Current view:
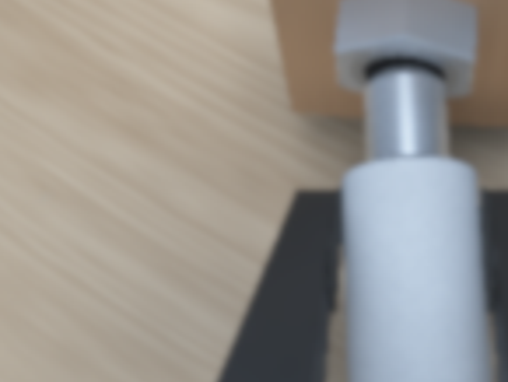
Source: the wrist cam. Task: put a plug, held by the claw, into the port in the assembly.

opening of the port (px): (404, 74)
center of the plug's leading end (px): (404, 78)
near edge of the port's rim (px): (405, 55)
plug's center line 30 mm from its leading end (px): (416, 303)
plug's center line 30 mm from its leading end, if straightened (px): (386, 299)
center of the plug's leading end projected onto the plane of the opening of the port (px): (404, 74)
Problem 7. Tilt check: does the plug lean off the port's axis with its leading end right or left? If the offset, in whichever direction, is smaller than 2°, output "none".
left
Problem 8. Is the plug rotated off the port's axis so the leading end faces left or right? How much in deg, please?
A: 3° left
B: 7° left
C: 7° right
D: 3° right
B
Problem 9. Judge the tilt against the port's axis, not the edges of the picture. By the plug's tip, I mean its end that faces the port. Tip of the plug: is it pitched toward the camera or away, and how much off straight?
Toward, 3°
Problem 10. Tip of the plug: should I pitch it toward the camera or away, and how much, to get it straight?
Away, 3°
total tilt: 7°
